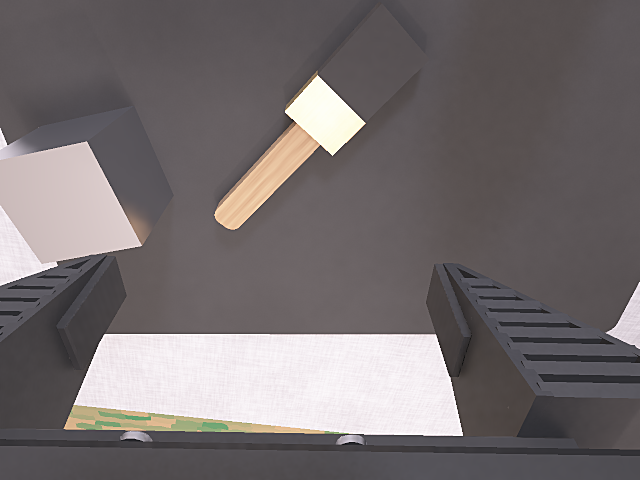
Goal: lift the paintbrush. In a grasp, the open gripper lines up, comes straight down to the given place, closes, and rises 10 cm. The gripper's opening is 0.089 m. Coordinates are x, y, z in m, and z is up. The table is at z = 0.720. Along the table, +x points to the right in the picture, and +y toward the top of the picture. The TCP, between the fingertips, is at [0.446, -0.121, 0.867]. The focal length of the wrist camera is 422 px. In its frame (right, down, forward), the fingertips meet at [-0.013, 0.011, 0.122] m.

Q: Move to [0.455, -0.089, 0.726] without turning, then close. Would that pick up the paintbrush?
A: No

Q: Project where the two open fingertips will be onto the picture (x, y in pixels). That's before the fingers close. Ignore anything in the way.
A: [229, 61] and [398, 67]

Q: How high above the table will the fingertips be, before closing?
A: 0.006 m

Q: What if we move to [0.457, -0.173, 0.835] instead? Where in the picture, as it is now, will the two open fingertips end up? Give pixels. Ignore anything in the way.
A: [210, 327] and [421, 332]

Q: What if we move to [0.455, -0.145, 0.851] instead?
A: [185, 303] and [438, 309]

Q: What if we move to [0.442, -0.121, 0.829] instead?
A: [153, 211] and [397, 217]

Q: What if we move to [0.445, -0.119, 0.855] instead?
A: [134, 246] and [421, 253]
